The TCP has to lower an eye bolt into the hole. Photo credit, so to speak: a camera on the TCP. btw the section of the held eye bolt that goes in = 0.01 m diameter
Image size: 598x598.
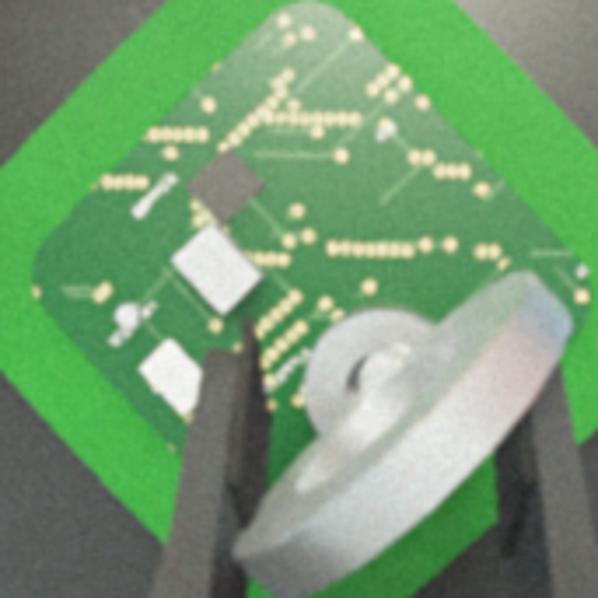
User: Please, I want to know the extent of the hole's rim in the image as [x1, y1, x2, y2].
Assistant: [345, 351, 422, 426]
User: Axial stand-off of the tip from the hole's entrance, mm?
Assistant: Can't tell exactly when looking along the axis: roughly 0 to 5 mm. A side view would settle it.
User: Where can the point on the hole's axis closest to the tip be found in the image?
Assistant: x=383, y=389
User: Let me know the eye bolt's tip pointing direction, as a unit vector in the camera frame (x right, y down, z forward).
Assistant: [0.02, 0.01, 1.00]
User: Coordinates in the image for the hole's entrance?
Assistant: x=383, y=389
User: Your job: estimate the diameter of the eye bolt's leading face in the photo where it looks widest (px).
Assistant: 69
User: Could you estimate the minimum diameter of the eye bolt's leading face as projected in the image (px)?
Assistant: 67
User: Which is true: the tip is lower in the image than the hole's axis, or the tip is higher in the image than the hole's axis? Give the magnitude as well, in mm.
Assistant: 1 mm higher
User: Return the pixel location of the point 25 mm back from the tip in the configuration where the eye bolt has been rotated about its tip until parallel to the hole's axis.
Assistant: x=400, y=418
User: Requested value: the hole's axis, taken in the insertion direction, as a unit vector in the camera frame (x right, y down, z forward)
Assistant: [0.00, 0.01, 1.00]
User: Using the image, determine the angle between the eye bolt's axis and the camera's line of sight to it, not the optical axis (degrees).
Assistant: 10
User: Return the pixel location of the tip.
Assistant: x=397, y=378
